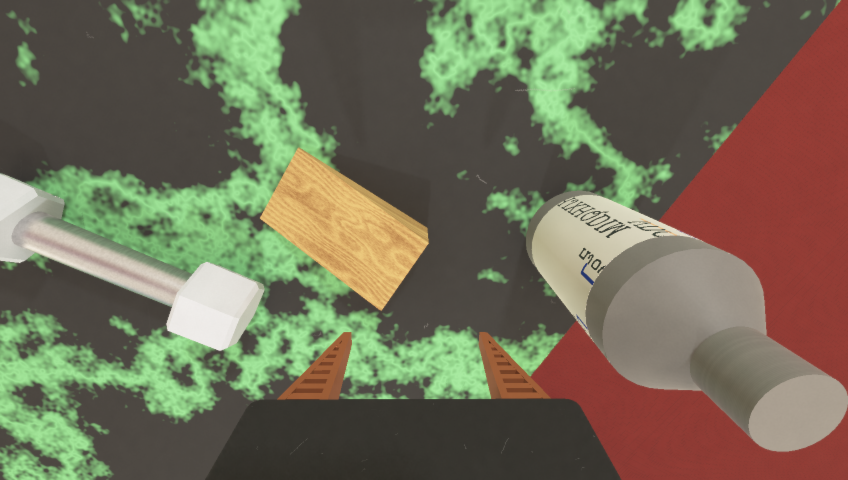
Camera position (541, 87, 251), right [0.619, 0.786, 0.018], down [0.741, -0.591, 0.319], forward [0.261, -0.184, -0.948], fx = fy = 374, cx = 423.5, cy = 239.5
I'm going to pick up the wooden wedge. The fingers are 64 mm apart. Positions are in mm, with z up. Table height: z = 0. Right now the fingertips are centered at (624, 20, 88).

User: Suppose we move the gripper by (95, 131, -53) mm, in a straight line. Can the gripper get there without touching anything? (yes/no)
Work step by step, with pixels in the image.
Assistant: Path of the gripper's tip: (415, 338) to (668, 280)
Height above the table: 88 mm to 35 mm
After 39 mm, a finger hits the bottle at (609, 358).
Answer: no
